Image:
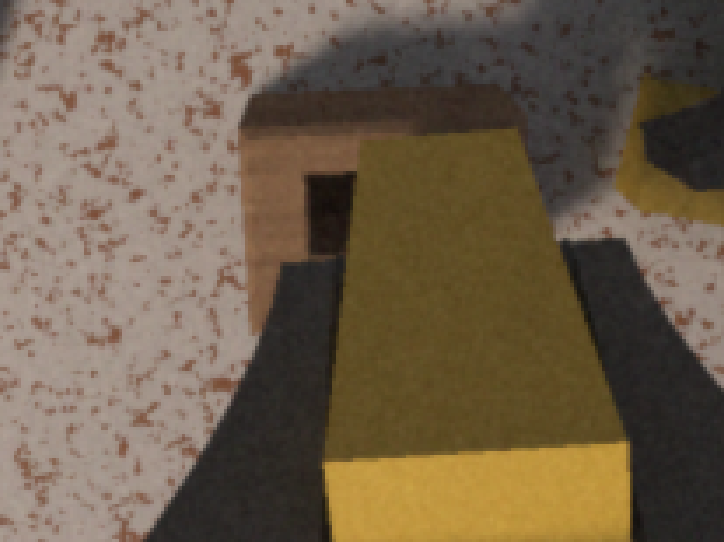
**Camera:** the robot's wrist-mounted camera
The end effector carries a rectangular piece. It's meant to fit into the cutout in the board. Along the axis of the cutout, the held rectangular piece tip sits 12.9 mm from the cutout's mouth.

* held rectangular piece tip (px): (441, 177)
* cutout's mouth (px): (380, 212)
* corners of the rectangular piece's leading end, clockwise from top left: (360, 140), (516, 128), (521, 212), (369, 224)
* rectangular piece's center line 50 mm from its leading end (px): (460, 341)
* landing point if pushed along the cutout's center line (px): (433, 157)
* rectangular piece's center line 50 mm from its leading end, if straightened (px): (494, 298)

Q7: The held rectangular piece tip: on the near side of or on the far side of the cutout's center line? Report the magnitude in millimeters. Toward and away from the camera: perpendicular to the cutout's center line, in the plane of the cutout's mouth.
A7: near side, 7.1 mm

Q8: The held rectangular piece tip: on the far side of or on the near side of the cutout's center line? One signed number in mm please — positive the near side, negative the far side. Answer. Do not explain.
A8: 7.1

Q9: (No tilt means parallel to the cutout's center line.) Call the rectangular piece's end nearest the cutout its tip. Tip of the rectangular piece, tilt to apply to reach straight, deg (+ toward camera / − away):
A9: -5°

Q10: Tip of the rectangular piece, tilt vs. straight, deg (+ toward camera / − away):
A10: 5°

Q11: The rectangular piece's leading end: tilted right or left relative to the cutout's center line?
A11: right

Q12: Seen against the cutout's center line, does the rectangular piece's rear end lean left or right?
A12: left
